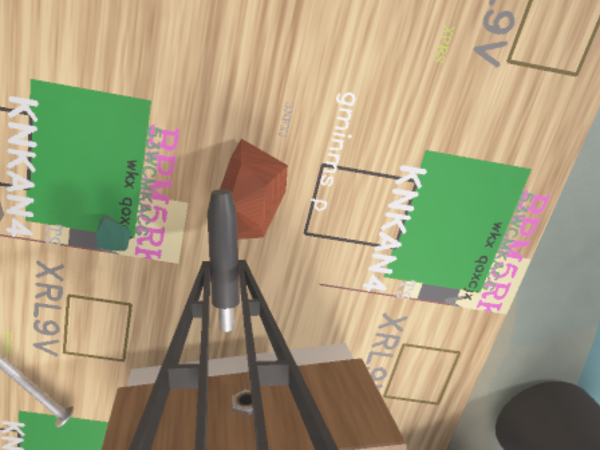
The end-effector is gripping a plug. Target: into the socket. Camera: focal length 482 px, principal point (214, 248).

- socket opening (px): (246, 399)
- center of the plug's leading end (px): (226, 329)
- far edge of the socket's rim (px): (245, 394)
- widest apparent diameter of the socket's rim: 16 px
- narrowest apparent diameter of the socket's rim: 11 px
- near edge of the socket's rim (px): (247, 404)
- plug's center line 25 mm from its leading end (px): (224, 265)
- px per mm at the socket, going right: 2.6
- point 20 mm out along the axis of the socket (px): (240, 355)
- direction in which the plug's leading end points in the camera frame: [0.04, 0.93, 0.37]
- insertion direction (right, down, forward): [0.13, 0.92, 0.36]

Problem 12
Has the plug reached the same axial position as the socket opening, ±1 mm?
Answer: no
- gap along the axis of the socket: 32.1 mm
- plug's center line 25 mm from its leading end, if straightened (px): (217, 266)
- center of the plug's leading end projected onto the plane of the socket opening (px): (236, 400)
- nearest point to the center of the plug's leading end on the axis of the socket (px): (237, 327)

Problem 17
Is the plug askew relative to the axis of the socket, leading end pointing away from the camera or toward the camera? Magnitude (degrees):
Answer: away, 0.7°

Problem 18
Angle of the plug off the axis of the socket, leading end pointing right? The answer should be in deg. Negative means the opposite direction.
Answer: -5.0

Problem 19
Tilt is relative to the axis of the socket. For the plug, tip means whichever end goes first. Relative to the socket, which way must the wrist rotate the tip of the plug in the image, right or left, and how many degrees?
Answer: Right, 5.0 degrees

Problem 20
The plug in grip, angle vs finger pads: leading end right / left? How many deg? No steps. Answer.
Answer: 0.0°
